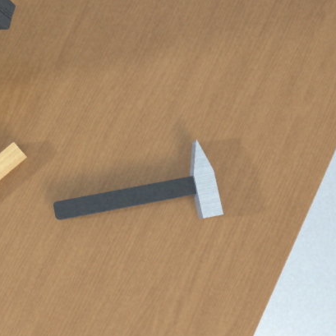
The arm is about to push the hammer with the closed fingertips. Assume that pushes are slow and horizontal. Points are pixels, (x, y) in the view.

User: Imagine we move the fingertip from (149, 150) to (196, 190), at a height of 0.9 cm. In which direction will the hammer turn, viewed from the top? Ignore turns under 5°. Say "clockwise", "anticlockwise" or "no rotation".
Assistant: anticlockwise
